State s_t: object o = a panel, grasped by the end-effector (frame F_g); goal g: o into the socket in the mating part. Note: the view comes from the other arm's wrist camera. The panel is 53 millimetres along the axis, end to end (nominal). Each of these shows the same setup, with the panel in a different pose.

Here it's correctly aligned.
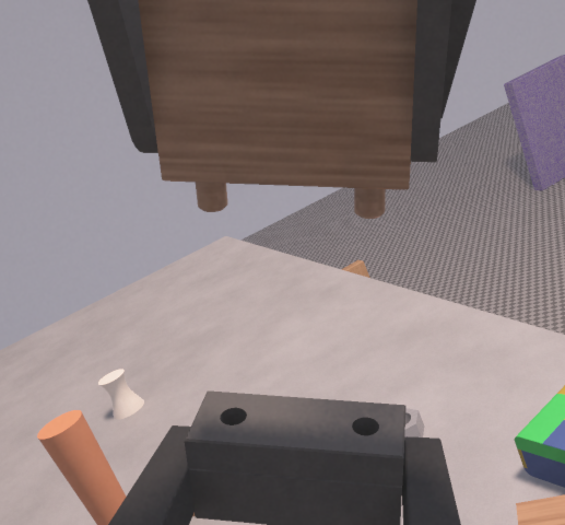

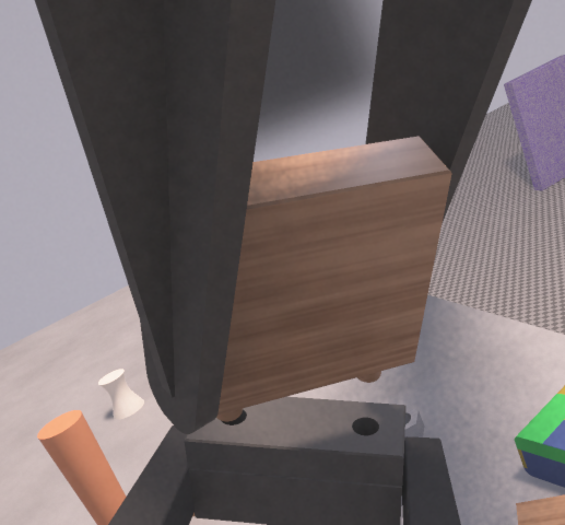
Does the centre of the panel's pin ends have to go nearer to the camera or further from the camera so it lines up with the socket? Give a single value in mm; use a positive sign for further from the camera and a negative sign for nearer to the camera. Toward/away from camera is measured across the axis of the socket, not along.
+7
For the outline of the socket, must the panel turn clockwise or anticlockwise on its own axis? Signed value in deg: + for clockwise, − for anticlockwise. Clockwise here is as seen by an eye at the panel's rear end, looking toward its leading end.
+28
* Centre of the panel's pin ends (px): (300, 392)
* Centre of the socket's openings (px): (298, 421)

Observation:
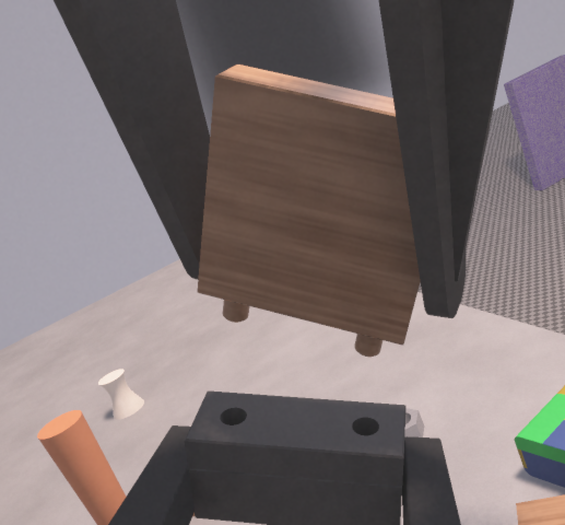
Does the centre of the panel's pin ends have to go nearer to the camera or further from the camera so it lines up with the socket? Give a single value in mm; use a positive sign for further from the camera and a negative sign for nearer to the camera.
-6
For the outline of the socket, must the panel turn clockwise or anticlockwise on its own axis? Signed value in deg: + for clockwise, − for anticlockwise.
-5
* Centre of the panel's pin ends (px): (300, 333)
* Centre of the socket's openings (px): (298, 421)

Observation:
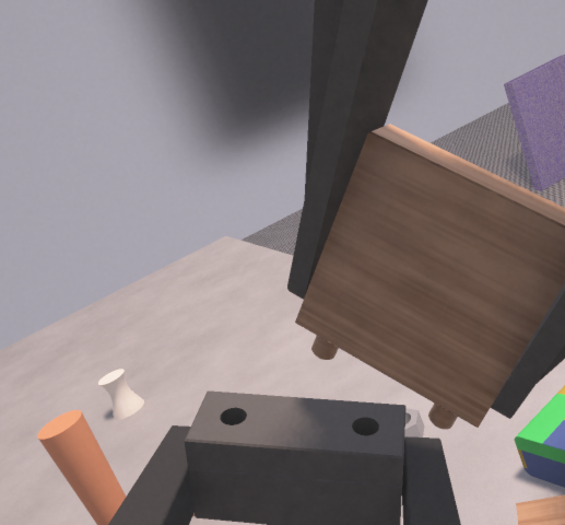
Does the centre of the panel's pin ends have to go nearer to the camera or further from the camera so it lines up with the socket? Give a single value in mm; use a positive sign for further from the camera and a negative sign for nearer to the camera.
-3
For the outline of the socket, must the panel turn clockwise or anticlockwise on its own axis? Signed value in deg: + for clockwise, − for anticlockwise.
-18
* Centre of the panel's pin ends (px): (379, 386)
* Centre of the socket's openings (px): (298, 421)

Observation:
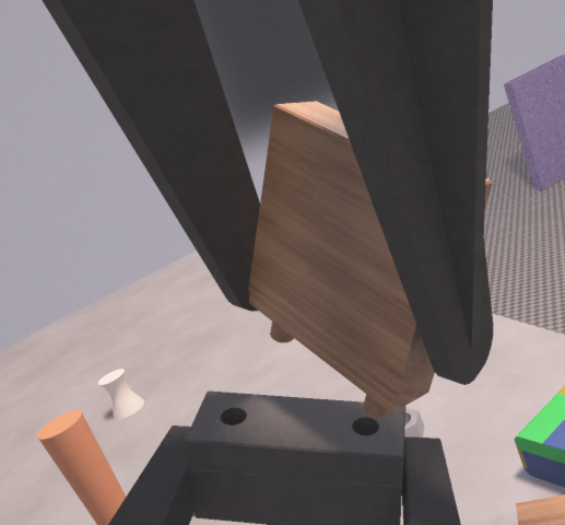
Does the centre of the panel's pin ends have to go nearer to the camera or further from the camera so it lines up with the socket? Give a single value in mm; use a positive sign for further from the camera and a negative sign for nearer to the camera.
-1
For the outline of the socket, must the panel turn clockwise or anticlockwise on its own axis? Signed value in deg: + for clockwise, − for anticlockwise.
-39
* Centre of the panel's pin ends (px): (326, 372)
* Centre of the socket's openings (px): (298, 421)

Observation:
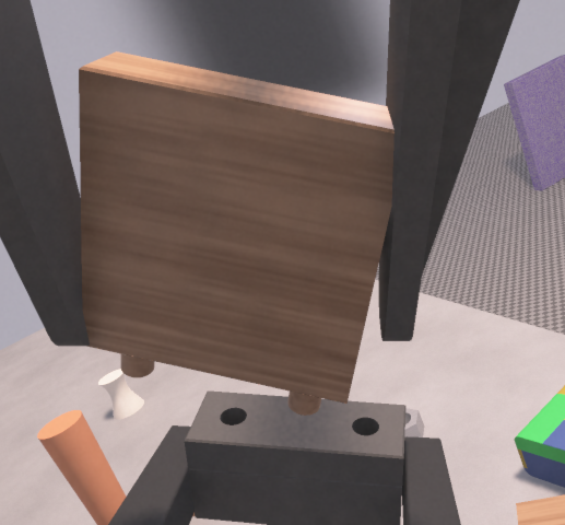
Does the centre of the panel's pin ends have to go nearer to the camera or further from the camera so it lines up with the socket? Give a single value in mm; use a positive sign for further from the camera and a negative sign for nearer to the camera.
+21
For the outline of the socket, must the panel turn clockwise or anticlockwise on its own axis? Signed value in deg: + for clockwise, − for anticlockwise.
-1
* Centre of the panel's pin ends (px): (220, 388)
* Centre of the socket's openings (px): (298, 421)
